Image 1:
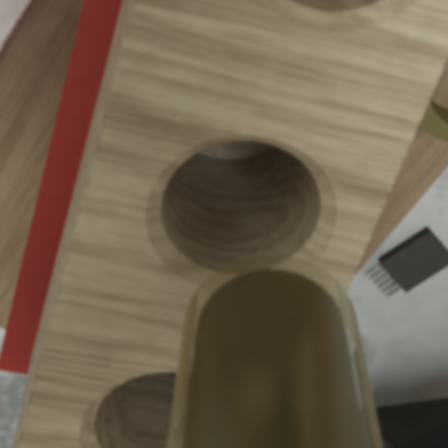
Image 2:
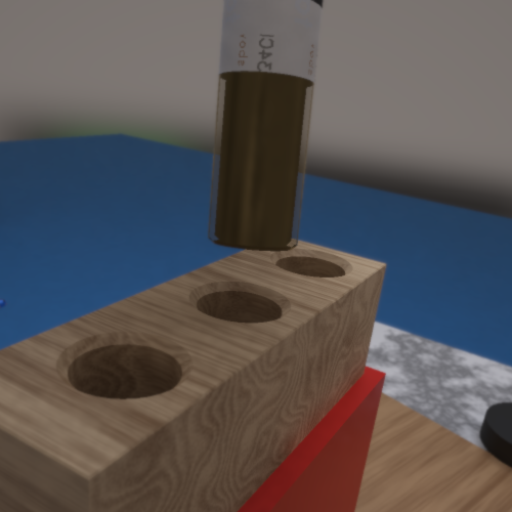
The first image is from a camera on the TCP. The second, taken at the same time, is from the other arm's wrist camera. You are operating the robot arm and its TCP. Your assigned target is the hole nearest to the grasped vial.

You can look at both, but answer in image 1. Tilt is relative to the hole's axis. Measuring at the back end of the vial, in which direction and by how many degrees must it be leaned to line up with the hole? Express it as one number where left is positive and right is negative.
-2.8°
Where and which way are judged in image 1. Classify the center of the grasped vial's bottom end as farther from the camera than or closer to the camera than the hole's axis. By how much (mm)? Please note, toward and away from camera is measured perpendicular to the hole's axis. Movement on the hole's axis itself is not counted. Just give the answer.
4.9 mm farther
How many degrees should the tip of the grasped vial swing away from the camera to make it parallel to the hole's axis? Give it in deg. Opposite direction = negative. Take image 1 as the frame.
-10.4
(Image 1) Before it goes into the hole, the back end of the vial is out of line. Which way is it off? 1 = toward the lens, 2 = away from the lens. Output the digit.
1
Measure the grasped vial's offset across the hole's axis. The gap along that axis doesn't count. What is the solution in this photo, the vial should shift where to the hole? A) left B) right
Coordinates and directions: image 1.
A
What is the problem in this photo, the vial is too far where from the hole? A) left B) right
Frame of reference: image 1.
B
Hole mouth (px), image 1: (242, 217)
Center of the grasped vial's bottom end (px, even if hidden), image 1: (270, 328)
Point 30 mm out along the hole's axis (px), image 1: (256, 381)
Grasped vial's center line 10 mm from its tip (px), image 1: (271, 376)
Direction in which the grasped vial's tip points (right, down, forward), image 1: [-0.02, -0.29, 0.96]
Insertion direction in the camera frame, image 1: [-0.08, -0.45, 0.89]
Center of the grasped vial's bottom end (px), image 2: (252, 244)
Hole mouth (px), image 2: (240, 300)
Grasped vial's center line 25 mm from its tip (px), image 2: (261, 135)
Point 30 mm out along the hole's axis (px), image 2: (252, 184)
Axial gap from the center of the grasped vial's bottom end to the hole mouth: 16.7 mm
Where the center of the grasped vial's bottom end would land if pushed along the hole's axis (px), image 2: (245, 309)
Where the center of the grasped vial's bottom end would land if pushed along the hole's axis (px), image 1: (260, 244)
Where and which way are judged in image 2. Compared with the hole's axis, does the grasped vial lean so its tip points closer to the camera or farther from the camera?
Closer
